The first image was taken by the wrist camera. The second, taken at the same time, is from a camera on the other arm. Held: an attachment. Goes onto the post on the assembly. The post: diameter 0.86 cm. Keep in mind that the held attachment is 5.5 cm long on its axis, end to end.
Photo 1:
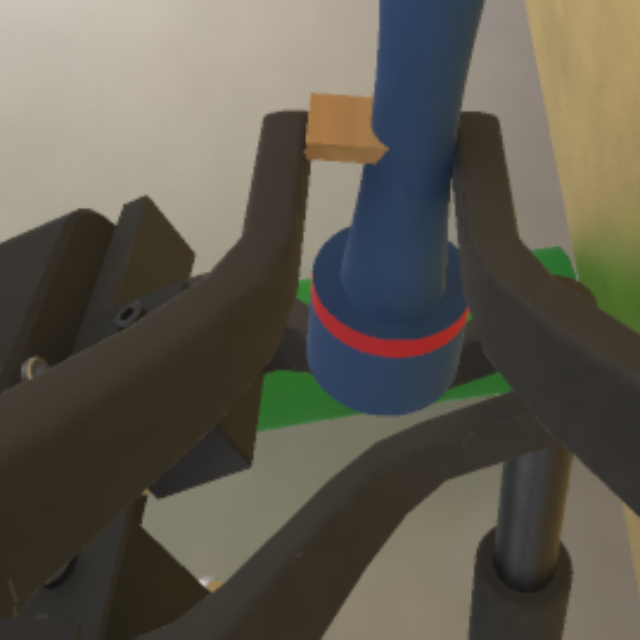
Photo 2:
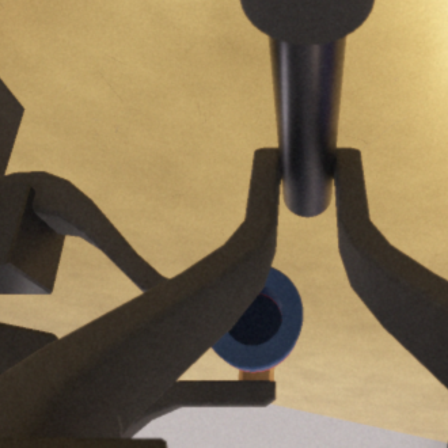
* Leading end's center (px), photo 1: x=382, y=352
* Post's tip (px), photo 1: x=558, y=302
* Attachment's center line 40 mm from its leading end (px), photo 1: x=426, y=33
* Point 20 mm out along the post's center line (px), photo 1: x=577, y=160
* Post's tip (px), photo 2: x=307, y=194
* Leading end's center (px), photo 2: x=253, y=314
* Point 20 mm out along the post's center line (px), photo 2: x=307, y=233
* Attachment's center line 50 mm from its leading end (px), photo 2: x=260, y=342
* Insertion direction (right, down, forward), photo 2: [0.00, -0.52, -0.85]
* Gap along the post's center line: 1 mm
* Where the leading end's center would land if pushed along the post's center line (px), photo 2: x=252, y=312
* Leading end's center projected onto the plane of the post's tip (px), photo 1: x=382, y=360
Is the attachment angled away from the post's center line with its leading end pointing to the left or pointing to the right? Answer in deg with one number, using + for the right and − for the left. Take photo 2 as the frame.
2.3
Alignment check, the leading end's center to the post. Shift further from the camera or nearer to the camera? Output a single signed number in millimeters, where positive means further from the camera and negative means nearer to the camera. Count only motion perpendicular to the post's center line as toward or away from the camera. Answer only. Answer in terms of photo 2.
19
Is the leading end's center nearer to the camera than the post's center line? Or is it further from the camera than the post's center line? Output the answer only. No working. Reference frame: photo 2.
Nearer
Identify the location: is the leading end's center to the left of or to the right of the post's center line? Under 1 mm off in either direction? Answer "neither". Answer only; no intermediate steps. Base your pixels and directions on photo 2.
Left
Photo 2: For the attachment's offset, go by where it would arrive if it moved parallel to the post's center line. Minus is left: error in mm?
-11 mm
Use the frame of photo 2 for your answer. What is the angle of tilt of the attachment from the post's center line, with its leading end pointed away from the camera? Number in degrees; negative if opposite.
-5.3
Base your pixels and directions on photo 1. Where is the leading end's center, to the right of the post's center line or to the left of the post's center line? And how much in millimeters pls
Left, 19 mm
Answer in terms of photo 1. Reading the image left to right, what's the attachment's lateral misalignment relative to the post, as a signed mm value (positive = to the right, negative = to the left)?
-19 mm
